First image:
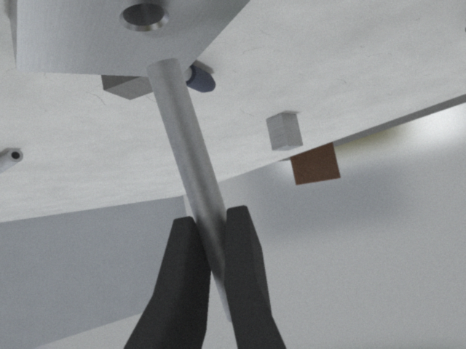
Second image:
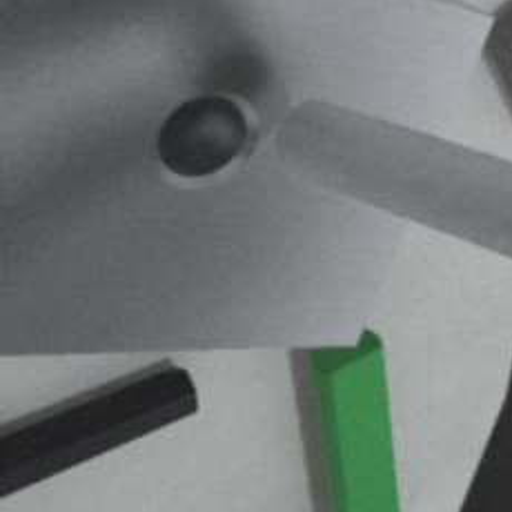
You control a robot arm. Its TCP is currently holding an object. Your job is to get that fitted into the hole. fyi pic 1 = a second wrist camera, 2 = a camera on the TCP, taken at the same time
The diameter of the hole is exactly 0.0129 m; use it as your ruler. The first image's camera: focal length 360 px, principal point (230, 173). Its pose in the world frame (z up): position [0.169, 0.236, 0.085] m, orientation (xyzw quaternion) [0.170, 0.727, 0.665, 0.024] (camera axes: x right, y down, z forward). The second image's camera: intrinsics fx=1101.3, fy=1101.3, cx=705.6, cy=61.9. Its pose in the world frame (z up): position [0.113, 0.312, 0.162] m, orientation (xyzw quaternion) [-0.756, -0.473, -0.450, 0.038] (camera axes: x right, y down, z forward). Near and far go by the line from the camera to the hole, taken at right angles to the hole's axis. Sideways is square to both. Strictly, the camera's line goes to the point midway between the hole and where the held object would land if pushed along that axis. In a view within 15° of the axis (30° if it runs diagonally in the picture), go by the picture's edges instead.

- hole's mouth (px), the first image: (144, 18)
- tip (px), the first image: (162, 64)
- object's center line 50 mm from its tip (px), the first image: (207, 204)
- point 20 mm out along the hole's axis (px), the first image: (155, 78)
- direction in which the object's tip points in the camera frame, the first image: [-0.30, -0.95, -0.09]
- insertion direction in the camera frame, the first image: [-0.19, -0.97, 0.11]
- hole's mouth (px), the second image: (207, 140)
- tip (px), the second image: (309, 138)
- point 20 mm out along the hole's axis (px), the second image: (274, 201)
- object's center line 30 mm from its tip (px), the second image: (461, 191)
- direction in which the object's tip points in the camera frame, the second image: [-0.84, -0.20, 0.50]
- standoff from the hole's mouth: 11.4 mm
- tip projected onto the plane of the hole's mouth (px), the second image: (270, 107)
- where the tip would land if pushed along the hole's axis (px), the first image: (156, 33)
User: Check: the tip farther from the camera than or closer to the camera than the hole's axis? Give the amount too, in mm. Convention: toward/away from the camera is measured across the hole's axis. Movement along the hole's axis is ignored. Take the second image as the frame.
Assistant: farther, 3.6 mm
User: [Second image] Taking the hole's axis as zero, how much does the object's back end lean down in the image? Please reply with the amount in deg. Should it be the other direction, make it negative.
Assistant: -13
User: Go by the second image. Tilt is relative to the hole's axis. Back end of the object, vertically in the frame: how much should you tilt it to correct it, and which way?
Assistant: 13°, down
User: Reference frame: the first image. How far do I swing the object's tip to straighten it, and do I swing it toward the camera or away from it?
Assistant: 11°, away from the camera
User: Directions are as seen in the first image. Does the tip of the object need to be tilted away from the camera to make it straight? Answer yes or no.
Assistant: yes
